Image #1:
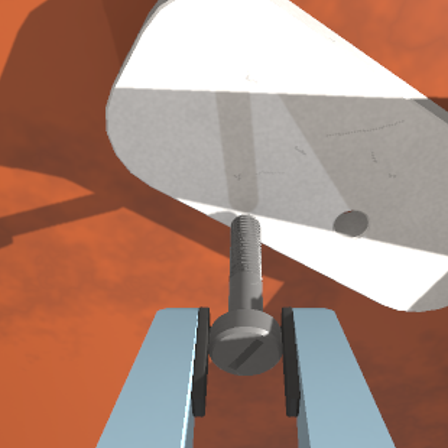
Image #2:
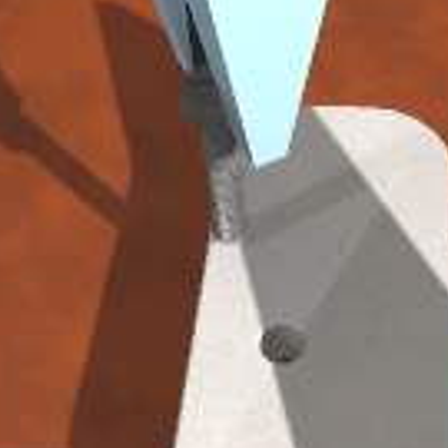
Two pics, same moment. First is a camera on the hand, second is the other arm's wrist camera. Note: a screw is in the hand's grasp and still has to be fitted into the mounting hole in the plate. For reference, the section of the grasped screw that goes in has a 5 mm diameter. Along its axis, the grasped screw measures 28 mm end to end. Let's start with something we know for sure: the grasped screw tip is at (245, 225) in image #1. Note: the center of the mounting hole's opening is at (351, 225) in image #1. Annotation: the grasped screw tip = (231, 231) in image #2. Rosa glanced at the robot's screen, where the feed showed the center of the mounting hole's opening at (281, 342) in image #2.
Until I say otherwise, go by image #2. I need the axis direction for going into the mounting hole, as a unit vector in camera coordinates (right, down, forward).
[0.07, 0.78, 0.62]
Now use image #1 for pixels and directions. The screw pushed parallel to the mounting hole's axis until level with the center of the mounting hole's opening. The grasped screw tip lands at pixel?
(245, 217)
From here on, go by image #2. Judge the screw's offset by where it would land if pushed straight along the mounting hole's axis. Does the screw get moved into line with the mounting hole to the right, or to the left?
right
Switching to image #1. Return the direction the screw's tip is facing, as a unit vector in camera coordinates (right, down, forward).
[0.00, -0.63, 0.78]
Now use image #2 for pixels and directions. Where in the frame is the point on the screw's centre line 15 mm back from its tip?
(223, 154)
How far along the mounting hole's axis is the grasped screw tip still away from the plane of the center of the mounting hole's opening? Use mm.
2.3 mm
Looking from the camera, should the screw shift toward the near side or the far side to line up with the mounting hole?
Near side
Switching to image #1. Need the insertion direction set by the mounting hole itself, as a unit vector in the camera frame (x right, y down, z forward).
[0.00, -0.63, 0.78]
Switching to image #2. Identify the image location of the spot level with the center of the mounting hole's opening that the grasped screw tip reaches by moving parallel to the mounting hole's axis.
(232, 241)
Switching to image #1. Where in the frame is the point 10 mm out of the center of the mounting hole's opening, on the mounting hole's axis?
(360, 263)
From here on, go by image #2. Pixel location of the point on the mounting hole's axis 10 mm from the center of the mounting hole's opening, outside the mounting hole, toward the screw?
(278, 293)
